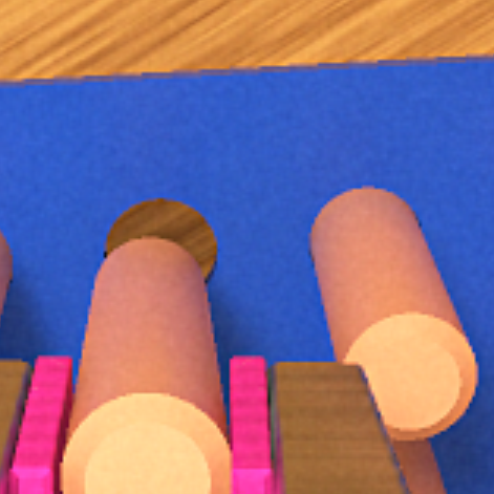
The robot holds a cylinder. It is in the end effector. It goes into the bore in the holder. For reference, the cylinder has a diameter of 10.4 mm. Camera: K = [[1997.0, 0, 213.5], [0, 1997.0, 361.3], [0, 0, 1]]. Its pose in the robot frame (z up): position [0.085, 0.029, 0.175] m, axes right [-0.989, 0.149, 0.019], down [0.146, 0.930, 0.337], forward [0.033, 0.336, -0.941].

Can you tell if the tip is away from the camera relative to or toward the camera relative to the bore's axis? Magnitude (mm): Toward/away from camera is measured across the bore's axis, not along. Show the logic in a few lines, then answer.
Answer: Tip at x=150, y=290, bore at x=161, y=253
Gap along the axis ≈ 3.0 mm
Pushed straight in, it lands at x=150, y=281
Its miss has a component of 27.9 px away from the camera
Scale that way ≈ 10.11 px/mm
Offset = 27.9 / 10.11 = 2.8 mm
Final answer: 2.8 mm away
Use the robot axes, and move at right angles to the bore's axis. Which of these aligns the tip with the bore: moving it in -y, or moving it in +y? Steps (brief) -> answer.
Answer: Move right ≈ 0.9 mm, along [-0.98, 0.19, 0.00]
Move away from the camera ≈ -2.8 mm, along [0.19, 0.98, 0.00]
y: 0.9 × 0.19 + -2.8 × 0.98 = -2.6 mm
Final answer: -y
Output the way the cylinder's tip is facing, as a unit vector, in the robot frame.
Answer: [0.03, 0.14, -0.99]
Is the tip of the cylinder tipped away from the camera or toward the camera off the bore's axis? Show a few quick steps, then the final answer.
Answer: If it were straight, the cylinder would be seen about 18° from end-on
It's seen about 10° from end-on
Its tail end leans 18 - 10 = 8° toward the camera, so its tip points away from the camera
Final answer: Away
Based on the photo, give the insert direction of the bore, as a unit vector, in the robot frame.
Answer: [0.00, 0.00, -1.00]
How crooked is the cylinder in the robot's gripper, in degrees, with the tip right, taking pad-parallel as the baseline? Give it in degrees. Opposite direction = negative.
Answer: -2
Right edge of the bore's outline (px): x=217, y=255
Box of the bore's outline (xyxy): [104, 199, 217, 307]
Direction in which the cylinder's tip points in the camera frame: [-0.03, -0.20, 0.98]
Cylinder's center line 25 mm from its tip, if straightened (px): x=146, y=383
